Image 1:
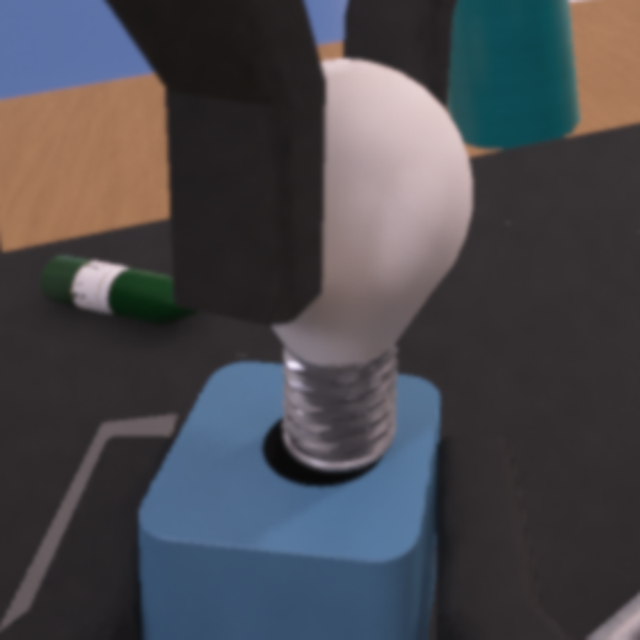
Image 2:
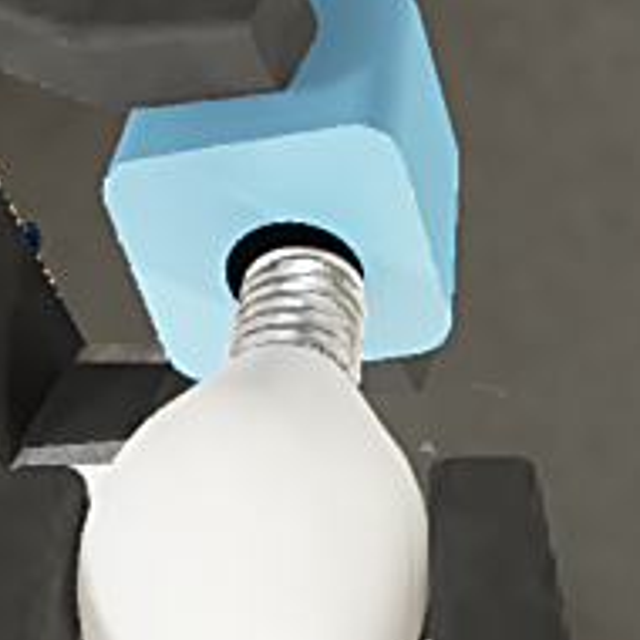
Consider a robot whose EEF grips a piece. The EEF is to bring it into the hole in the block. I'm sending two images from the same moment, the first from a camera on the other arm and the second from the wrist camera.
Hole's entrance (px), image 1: (324, 443)
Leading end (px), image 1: (339, 435)
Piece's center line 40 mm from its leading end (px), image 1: (342, 123)
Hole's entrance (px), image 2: (294, 276)
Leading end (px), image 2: (304, 293)
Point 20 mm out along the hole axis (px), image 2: (265, 430)
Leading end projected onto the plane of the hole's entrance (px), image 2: (305, 287)
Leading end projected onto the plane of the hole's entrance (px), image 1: (339, 440)
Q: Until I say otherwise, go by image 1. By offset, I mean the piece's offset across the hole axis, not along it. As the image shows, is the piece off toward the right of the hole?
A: Yes
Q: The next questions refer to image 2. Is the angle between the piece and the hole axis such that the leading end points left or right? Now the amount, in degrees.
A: 0°
